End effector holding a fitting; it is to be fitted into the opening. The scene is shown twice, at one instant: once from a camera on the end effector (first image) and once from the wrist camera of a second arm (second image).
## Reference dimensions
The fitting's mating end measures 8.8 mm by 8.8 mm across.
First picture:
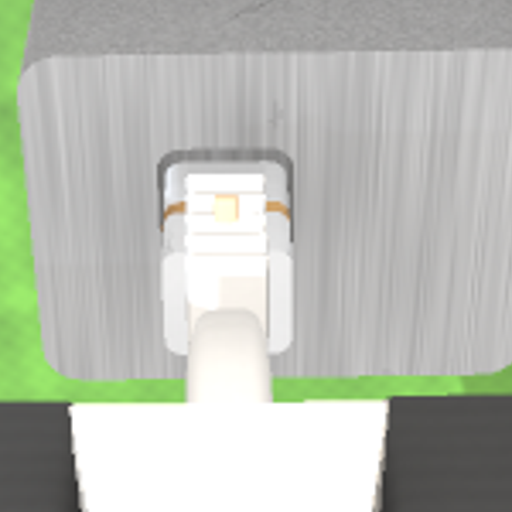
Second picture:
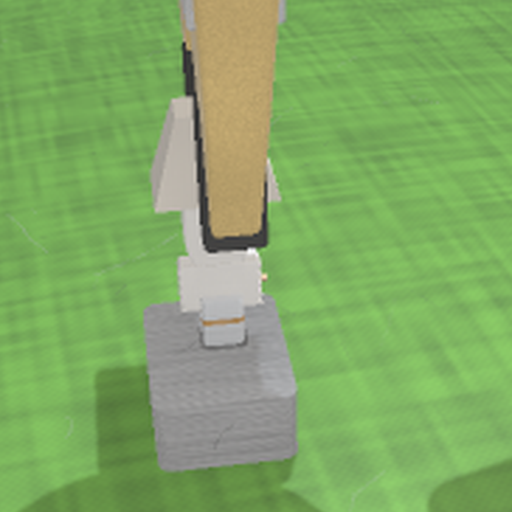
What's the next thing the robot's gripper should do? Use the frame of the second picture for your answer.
It's lined up and straight, so slide it straight in.
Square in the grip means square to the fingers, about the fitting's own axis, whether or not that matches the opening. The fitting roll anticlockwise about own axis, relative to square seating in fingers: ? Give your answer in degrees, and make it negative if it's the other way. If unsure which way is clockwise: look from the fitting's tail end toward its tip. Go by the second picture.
0
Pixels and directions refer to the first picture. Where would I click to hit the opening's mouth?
(226, 206)
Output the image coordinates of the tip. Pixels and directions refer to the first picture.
(226, 209)
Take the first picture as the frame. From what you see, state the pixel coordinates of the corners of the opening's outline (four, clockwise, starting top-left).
(156, 149), (294, 147), (292, 260), (161, 262)
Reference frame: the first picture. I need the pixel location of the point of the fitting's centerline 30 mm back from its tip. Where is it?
(230, 495)
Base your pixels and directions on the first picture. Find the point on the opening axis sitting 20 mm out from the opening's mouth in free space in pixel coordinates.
(228, 380)
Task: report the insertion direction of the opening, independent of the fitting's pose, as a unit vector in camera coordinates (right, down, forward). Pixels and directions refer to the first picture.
[-0.01, -0.59, 0.80]
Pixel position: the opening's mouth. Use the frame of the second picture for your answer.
(222, 335)
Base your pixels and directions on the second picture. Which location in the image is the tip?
(222, 333)
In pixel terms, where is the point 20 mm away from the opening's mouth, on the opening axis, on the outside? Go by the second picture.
(218, 255)
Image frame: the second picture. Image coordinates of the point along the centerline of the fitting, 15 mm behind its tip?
(219, 274)
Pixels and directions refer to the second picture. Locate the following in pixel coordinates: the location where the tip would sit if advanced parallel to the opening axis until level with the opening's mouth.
(222, 335)
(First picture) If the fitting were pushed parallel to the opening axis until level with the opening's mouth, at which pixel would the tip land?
(226, 206)
